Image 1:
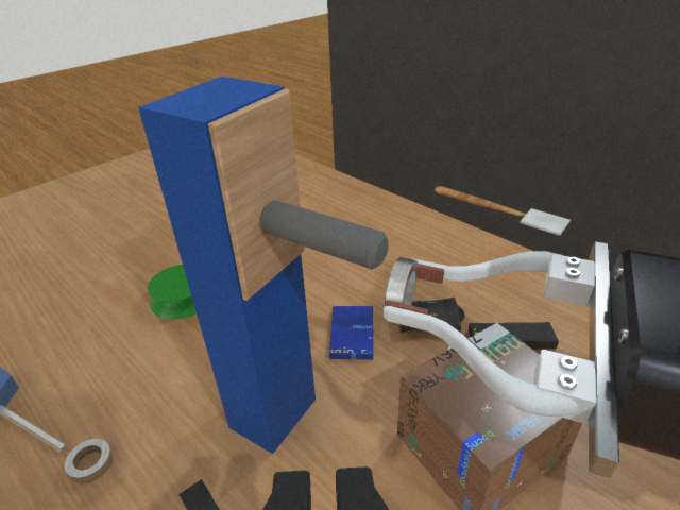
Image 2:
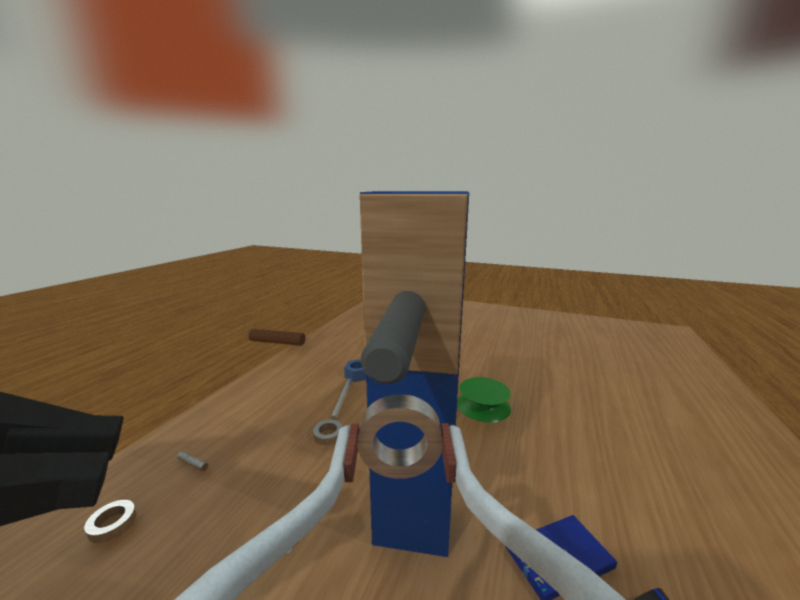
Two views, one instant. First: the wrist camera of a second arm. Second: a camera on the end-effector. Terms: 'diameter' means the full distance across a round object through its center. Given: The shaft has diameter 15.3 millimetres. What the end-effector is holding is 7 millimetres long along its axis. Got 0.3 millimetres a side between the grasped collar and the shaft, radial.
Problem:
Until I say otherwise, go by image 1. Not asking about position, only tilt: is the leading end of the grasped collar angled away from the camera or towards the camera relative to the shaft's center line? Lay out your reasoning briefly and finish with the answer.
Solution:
If it were straight, the grasped collar would be seen about 71° from end-on
It's seen about 78° from end-on
Its tail end leans 78 - 71 = 7° away from the camera, so its leading end points towards the camera
Final answer: Towards
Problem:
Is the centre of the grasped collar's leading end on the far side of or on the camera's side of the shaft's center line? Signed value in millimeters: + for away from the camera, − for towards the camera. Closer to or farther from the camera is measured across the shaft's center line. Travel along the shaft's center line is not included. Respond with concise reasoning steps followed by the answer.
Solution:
Image 1: leading end at x=393, y=286, shaft at x=381, y=251
Image 2: leading end at x=399, y=428, shaft at x=383, y=365
Let g be the gap along the axis, d the offset away from image 1's camera, and s the offset downward in image 1
s ≈ 11.4 mm
In image 1 it looks 9.1 mm out along the axis: 0.93 g + 0.37 d - 0.01 s = 9.1
In image 2 it looks 12.4 mm across the axis (right is positive): 0.94 d - 0.33 s = 12.4
Solving: g = 3.1 mm, d = 17.2 mm
Final answer: 17.2
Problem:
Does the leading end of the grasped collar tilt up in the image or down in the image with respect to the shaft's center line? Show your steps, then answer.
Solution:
Leading end at x=393, y=286
10 mm back along its center line: x=417, y=291
If it were straight, that would be at x=415, y=293
The difference has a component of 2.6 px up in the image
At about 2.45 px/mm, that's 2.6 / 2.45 = 1.1 mm
Its tail end leans asin(1.1 / 10) = 6° that way, so its leading end points down in the image
Final answer: Down
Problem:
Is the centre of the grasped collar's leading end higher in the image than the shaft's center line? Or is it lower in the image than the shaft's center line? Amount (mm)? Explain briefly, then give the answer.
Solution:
Leading end at x=393, y=286, shaft at x=381, y=251
Gap along the axis ≈ 3.1 mm
Pushed straight on, it lands at x=387, y=283
Its miss has a component of 28.4 px down in the image
Scale that way ≈ 2.48 px/mm
Offset = 28.4 / 2.48 = 11.5 mm
Final answer: 11.5 mm lower
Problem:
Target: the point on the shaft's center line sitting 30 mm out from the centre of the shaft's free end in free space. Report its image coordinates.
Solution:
x=455, y=275
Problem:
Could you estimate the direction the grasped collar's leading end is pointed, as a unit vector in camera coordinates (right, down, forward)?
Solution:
[-0.92, -0.20, 0.33]
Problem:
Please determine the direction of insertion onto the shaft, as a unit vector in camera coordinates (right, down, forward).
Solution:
[-0.85, -0.29, 0.44]
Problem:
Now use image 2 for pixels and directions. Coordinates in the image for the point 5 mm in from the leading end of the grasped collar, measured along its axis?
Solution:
x=399, y=439
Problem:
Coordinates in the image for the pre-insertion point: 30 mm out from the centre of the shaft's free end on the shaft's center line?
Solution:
x=355, y=430
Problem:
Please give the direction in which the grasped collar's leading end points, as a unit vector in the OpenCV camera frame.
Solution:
[0.00, -0.31, 0.95]
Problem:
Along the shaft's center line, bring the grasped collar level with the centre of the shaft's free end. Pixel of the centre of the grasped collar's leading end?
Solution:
x=401, y=422
